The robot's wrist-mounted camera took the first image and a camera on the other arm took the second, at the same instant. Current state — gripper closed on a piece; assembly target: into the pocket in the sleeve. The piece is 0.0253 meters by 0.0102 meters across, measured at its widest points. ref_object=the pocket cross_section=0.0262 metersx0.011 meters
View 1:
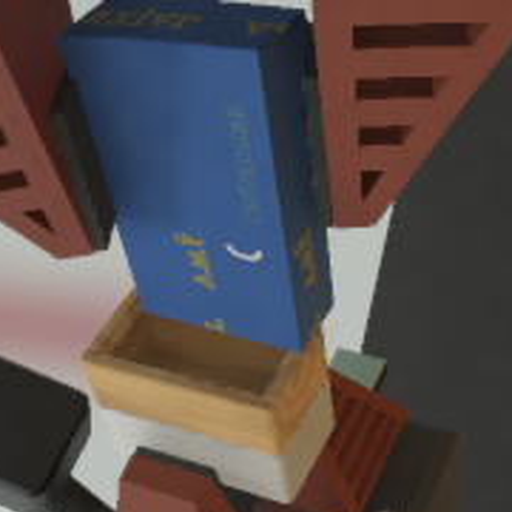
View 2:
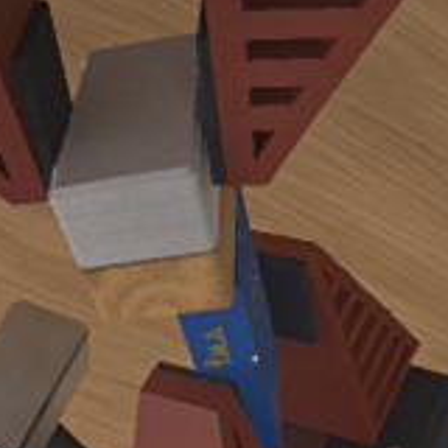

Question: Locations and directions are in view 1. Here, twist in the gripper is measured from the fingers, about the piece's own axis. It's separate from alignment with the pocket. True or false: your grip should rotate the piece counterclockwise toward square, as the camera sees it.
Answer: True
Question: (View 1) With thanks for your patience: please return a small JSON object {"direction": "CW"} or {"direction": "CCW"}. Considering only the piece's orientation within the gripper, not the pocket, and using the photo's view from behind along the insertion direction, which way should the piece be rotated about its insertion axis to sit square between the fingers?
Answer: {"direction": "CCW"}
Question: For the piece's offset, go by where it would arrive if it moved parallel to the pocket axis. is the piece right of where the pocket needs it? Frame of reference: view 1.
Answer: yes
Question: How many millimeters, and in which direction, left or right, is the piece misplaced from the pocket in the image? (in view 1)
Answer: 6.7 mm, right
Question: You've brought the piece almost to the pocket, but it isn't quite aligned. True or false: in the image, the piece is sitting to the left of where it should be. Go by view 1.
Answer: False
